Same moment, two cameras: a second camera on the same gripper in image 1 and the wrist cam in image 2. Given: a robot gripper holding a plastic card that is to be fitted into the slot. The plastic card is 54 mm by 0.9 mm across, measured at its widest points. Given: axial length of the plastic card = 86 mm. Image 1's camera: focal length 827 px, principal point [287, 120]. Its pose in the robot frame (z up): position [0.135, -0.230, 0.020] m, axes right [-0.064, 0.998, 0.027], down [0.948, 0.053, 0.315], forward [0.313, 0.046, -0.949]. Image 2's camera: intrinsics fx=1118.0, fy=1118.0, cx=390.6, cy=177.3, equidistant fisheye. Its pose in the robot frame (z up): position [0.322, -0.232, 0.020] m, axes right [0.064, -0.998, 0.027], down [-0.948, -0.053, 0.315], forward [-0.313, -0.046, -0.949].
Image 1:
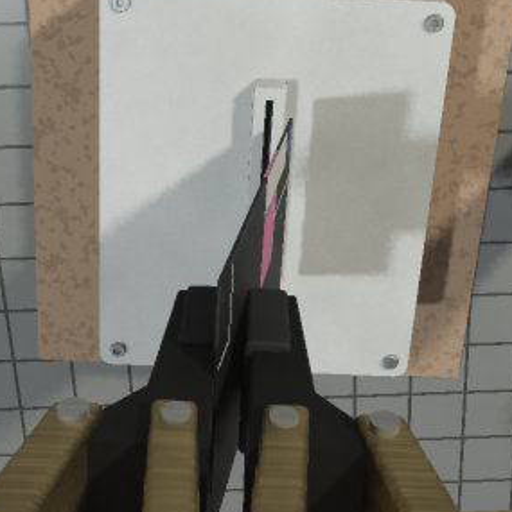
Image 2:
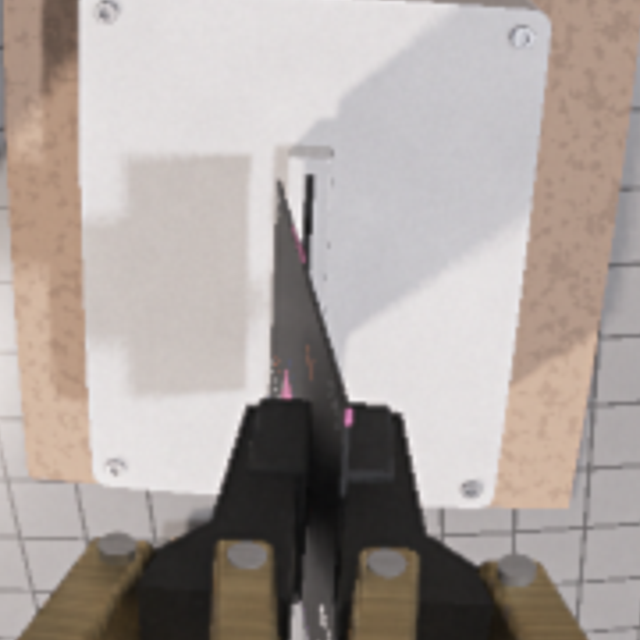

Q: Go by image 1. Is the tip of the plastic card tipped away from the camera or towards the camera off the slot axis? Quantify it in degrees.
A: away, 1°
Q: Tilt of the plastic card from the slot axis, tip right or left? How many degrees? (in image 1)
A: right, 9°
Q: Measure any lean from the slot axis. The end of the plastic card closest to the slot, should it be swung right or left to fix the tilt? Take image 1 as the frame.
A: It should be swung left.
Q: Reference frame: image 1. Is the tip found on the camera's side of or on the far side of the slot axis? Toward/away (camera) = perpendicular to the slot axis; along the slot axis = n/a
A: far side
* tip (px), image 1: [284, 214]
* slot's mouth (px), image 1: [263, 196]
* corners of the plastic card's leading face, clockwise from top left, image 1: [289, 122], [292, 123], [279, 298], [275, 298]
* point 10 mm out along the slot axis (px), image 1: [263, 211]
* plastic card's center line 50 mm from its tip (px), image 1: [250, 312]
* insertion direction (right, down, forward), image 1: [-0.03, -0.32, 0.95]
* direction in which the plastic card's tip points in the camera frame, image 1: [0.14, -0.30, 0.94]
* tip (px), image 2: [273, 308]
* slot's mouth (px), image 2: [303, 302]
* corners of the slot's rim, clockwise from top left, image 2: [304, 174], [315, 175], [303, 417], [293, 416]
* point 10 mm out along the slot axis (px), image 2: [301, 323]
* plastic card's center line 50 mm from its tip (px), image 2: [303, 441]
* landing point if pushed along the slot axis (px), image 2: [276, 293]
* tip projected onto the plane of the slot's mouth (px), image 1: [283, 203]
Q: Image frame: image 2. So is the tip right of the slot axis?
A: no
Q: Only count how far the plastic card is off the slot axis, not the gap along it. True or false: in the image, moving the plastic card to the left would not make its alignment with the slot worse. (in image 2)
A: False
